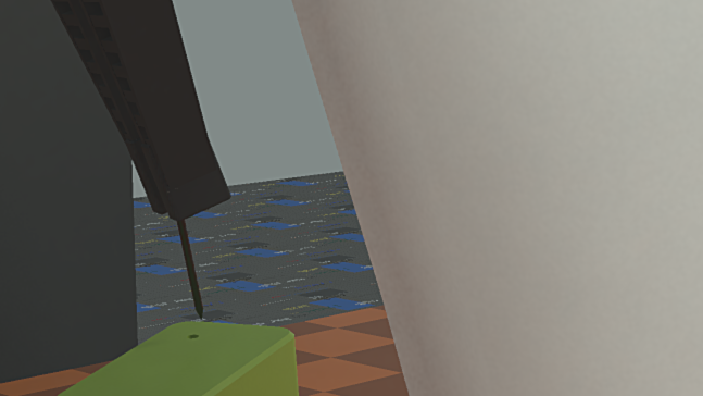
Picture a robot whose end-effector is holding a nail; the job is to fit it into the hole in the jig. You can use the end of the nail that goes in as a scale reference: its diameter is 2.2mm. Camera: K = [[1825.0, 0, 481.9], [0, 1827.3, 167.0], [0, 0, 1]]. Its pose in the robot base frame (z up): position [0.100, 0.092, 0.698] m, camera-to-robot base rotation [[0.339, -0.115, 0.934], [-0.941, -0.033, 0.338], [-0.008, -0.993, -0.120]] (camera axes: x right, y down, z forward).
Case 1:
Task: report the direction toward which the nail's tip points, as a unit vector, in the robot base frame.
[0.40, 0.05, -0.92]
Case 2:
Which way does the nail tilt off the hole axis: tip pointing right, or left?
Right
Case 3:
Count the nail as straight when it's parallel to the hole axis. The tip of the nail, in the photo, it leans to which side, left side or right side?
right
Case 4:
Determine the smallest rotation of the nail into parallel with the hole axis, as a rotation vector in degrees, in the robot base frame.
[-3, 17, 0]
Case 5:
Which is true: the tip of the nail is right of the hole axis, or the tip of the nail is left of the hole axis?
Right
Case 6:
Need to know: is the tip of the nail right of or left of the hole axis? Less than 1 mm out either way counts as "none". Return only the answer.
Right
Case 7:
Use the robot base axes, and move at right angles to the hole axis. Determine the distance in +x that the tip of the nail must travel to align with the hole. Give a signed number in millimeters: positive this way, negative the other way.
-1.2
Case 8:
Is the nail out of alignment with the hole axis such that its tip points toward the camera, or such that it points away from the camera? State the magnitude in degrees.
Away, 16°
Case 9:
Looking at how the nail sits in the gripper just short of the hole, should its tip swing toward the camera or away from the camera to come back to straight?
Its tip should swing 16° toward the camera.
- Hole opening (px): [192, 336]
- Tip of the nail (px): [201, 319]
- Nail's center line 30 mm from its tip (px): [181, 225]
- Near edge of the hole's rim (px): [193, 338]
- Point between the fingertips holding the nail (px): [192, 205]
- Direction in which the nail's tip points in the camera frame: [0.10, 0.86, 0.50]
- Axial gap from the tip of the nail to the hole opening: 4.8 mm
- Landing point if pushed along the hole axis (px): [203, 335]
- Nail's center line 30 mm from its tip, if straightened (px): [192, 212]
